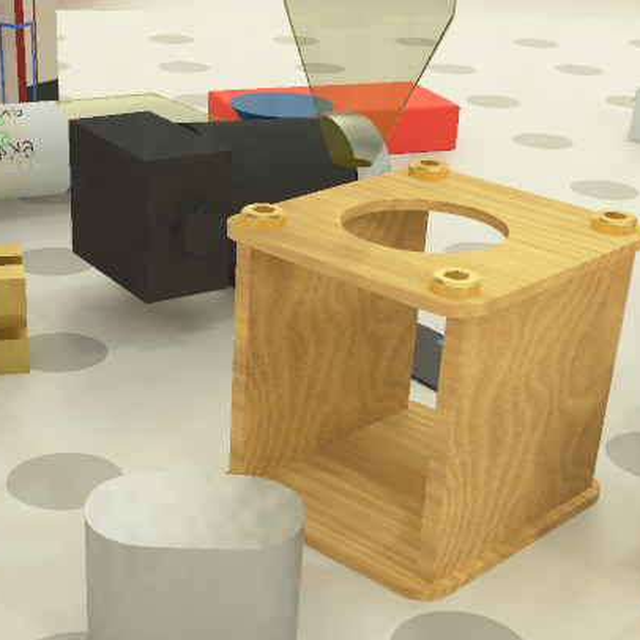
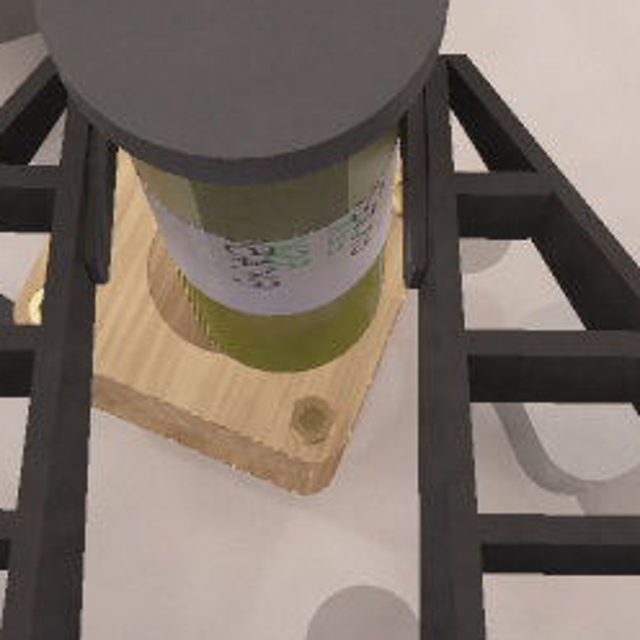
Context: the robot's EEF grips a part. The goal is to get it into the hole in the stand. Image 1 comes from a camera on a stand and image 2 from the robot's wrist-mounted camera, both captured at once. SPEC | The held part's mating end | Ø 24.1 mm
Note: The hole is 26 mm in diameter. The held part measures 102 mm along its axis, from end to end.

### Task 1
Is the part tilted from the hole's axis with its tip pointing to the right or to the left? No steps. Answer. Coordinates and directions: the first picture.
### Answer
Left
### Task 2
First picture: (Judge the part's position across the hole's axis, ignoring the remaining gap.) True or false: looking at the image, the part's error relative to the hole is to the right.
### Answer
False
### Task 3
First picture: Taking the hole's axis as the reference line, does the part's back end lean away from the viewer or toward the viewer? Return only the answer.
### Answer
Away
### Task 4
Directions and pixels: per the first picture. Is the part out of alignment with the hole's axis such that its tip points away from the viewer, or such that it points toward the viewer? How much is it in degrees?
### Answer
Toward, 2.2°
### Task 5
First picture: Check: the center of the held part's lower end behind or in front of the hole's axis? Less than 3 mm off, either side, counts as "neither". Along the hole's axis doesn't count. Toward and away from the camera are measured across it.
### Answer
In front
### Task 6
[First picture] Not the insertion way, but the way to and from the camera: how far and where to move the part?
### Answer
5 mm farther from the camera
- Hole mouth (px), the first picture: [424, 224]
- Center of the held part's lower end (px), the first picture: [352, 162]
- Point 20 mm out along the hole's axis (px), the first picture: [438, 93]
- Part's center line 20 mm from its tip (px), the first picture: [367, 21]
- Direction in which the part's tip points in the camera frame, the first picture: [-0.07, 0.89, 0.45]
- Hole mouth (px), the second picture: [235, 267]
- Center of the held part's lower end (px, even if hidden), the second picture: [291, 318]
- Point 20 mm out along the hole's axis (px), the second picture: [231, 228]
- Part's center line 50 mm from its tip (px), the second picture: [275, 202]
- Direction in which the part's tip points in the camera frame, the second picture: [0.02, 0.38, 0.93]
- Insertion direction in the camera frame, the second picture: [-0.02, 0.36, 0.93]
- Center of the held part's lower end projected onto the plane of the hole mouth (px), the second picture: [290, 333]
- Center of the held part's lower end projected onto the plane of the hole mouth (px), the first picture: [347, 229]
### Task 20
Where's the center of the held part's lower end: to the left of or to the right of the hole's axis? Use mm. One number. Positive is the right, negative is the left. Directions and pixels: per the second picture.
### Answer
+8
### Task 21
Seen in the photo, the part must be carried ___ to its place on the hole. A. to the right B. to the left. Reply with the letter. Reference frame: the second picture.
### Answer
B
